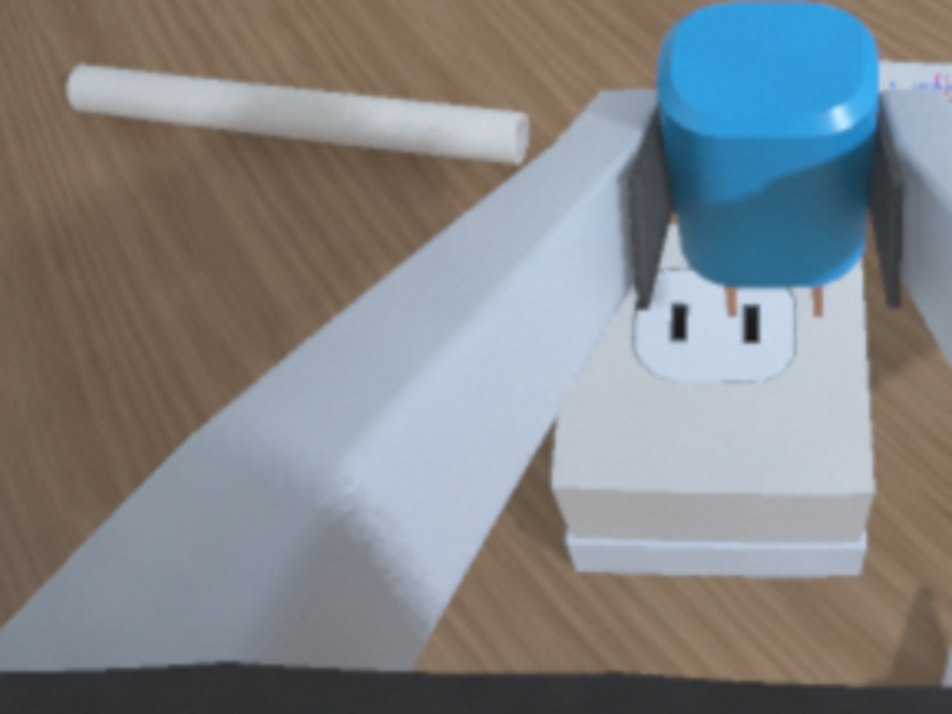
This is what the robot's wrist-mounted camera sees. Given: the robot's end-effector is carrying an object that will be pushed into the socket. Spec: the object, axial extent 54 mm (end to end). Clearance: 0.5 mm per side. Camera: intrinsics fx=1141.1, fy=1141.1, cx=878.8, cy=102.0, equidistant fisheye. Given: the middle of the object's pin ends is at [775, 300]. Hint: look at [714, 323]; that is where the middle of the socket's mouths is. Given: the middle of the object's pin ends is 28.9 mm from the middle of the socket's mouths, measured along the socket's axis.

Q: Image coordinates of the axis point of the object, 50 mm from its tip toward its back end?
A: [768, 79]
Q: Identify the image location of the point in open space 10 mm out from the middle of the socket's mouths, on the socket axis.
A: [713, 294]
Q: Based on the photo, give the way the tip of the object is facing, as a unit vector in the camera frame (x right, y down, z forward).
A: [-0.06, 0.65, 0.76]
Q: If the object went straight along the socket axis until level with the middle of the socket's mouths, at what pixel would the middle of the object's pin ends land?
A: [770, 384]
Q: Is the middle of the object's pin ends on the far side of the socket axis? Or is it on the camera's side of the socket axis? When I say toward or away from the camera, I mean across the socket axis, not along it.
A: Camera's side
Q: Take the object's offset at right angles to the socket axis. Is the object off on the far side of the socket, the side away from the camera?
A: No
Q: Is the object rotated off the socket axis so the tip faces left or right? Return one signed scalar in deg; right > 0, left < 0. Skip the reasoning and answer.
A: 3
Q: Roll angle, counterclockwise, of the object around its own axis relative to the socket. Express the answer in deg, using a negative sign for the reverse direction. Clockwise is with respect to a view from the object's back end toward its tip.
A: 0
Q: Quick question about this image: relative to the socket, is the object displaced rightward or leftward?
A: It's displaced rightward.
